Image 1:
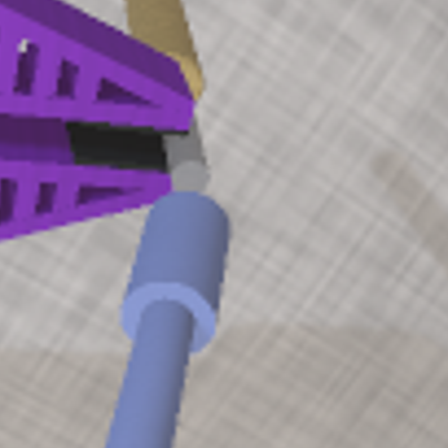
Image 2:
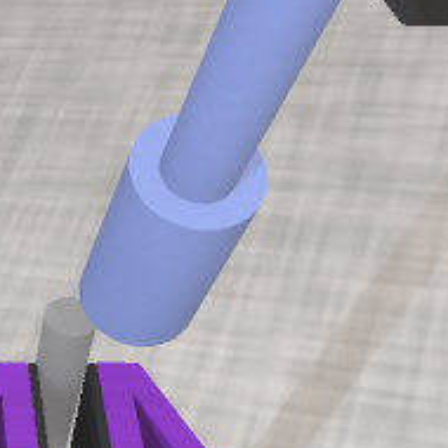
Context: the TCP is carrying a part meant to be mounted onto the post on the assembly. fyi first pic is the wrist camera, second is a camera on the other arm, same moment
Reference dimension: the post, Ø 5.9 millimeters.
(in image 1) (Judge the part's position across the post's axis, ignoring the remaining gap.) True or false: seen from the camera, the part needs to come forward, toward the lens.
True
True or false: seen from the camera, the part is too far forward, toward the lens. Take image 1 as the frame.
False
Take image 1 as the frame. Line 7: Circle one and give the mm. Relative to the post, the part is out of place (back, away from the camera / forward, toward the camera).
Back, away from the camera, 6.9 mm
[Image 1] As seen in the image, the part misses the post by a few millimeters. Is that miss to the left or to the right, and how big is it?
To the left, 1.7 mm
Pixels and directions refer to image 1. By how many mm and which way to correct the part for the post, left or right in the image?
1.7 mm right
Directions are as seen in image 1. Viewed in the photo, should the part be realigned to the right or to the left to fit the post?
Right
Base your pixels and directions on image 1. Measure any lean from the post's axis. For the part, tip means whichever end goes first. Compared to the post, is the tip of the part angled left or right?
Right.
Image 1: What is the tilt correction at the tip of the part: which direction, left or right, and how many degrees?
Left, 12°
